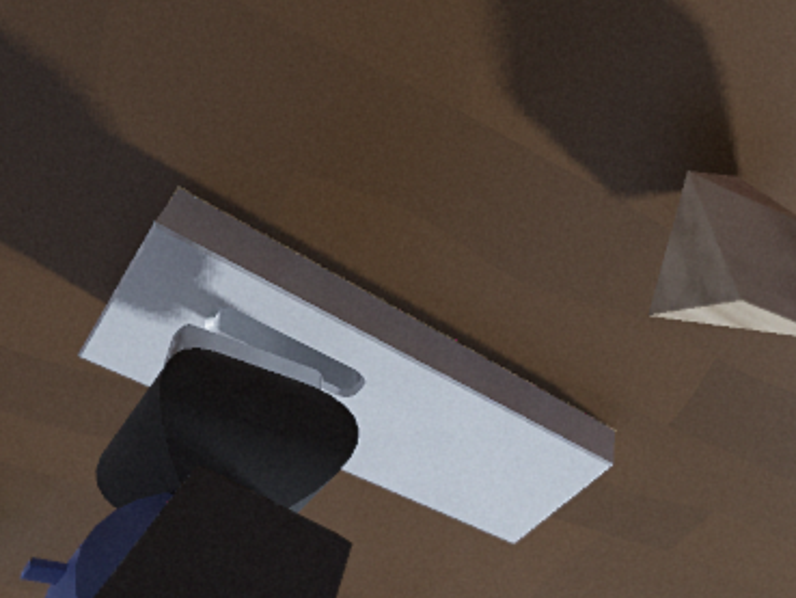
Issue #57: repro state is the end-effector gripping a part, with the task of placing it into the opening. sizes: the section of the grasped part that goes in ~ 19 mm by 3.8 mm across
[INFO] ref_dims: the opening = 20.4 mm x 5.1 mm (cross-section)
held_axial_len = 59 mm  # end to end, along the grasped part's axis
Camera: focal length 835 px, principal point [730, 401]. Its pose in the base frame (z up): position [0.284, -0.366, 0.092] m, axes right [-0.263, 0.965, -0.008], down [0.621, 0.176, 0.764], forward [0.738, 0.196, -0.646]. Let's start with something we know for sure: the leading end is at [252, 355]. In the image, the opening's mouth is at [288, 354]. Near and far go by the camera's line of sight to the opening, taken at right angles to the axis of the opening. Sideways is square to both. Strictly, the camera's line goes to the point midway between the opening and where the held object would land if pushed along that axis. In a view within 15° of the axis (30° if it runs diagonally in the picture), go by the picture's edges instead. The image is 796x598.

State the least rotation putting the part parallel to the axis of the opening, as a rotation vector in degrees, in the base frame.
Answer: [8, -5, 1]
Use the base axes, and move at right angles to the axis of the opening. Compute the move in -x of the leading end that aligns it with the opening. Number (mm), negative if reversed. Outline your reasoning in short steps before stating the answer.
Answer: Move right ≈ 4.0 mm, along [0.37, 0.93, -0.01]
Move away from the camera ≈ 0.3 mm, along [0.93, -0.36, 0.11]
x: 4.0 × 0.37 + 0.3 × 0.93 = 1.8 mm
Final answer: -1.8
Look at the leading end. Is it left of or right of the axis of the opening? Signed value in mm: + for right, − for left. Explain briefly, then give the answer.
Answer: Leading end at [252, 355], opening at [288, 354]
Gap along the axis ≈ 3.0 mm
Pushed straight in, it lands at [259, 341]
Its miss has a component of 31.8 px left
Scale that way ≈ 7.91 px/mm
Offset = 31.8 / 7.91 = 4.0 mm
Final answer: -4.0
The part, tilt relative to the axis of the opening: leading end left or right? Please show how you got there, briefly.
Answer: Leading end at [252, 355]
10 mm back along its center line: [239, 412]
If it were straight, that would be at [226, 407]
The difference has a component of 14.0 px right
At about 8.68 px/mm, that's 14.0 / 8.68 = 1.6 mm
Its tail end leans asin(1.6 / 10) = 9° that way, so its leading end points left
Final answer: Left
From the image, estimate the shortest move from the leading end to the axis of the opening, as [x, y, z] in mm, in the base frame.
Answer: [1.8, 3.6, 0.0]
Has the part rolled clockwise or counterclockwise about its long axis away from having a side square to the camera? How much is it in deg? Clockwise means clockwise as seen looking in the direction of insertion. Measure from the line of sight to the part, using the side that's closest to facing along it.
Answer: Clockwise, 16 deg
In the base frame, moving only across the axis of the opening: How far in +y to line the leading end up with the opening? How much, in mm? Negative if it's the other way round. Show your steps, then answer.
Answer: Move right ≈ 4.0 mm, along [0.37, 0.93, -0.01]
Move away from the camera ≈ 0.3 mm, along [0.93, -0.36, 0.11]
y: 4.0 × 0.93 + 0.3 × -0.36 = 3.6 mm
Final answer: 3.6
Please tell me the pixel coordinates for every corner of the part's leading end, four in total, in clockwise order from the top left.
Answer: [185, 322], [323, 372], [311, 385], [174, 337]
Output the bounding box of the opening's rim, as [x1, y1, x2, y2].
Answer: [211, 311, 359, 393]
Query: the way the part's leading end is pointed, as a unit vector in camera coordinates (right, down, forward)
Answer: [-0.18, -0.78, 0.60]
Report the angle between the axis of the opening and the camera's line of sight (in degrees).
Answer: 47 deg
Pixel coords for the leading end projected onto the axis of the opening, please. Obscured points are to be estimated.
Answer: [281, 368]
